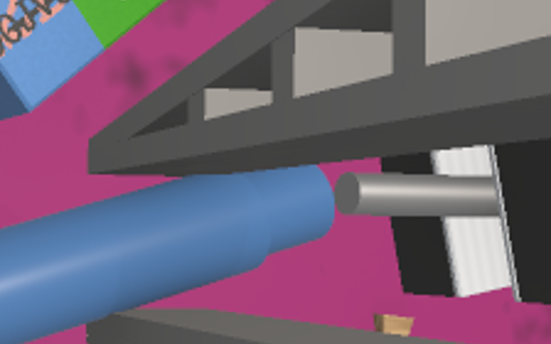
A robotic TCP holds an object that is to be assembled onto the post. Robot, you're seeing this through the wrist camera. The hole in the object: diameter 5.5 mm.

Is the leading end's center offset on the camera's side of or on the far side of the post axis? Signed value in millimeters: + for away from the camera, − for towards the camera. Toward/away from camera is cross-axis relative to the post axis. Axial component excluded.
-3.3
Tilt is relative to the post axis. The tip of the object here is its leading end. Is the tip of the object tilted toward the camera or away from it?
away
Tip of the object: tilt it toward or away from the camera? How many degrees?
Toward, 7.1°
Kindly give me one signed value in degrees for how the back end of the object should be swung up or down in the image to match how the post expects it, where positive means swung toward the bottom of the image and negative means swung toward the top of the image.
-15.0°
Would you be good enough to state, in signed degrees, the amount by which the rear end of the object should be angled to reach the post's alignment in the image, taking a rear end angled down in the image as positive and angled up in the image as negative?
-15.0°
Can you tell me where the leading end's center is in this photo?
[304, 197]
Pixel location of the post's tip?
[346, 193]
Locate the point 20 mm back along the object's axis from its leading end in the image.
[154, 242]
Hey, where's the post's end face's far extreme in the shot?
[333, 193]
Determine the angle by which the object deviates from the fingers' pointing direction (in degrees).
83.9
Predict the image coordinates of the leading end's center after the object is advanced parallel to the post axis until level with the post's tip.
[364, 198]
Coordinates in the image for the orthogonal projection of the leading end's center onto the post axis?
[288, 192]
